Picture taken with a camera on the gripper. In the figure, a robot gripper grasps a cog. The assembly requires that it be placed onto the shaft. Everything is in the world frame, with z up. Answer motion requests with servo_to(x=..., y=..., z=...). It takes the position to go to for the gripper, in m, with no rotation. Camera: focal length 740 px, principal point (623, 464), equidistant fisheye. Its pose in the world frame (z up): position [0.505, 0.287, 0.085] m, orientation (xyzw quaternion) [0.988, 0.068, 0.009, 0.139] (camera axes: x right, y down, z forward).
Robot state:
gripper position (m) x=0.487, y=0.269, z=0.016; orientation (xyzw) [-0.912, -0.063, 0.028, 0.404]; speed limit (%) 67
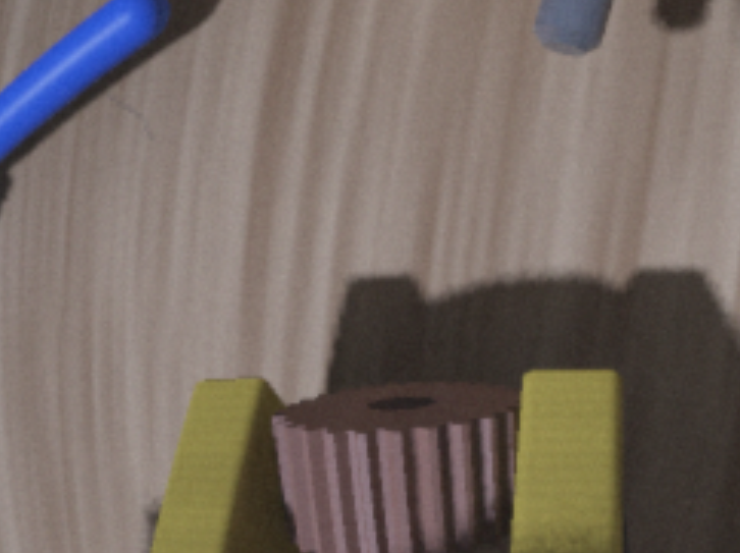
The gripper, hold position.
servo_to(x=0.487, y=0.269, z=0.016)
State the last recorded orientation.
[-0.912, -0.063, 0.028, 0.404]
